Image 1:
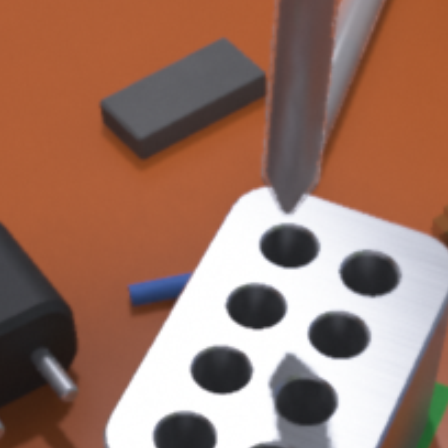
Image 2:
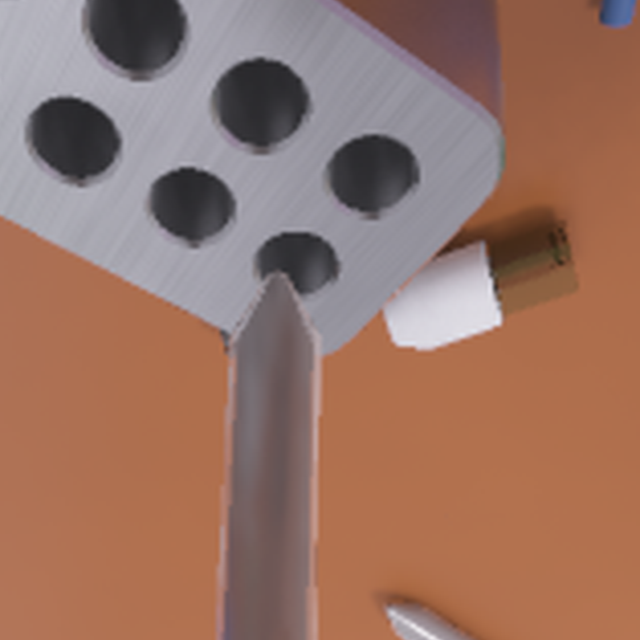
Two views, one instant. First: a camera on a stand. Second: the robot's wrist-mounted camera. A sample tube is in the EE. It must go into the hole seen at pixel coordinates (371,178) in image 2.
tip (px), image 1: [286, 212]
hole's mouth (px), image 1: [289, 245]
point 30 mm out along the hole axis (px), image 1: [299, 138]
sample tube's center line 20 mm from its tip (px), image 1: [294, 134]
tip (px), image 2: [277, 280]
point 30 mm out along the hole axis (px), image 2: [370, 353]
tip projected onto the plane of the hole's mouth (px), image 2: [283, 147]
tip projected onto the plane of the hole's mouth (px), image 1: [279, 292]

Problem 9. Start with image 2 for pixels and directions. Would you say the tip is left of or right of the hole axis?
left

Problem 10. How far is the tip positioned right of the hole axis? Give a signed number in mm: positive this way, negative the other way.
-12

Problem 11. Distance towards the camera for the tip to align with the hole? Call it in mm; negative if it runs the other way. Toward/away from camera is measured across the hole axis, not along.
-5

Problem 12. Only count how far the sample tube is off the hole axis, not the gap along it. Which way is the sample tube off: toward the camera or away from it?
Toward the camera, 5 mm.

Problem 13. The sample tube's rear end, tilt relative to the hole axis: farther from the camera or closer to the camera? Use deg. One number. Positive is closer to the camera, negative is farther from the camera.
0
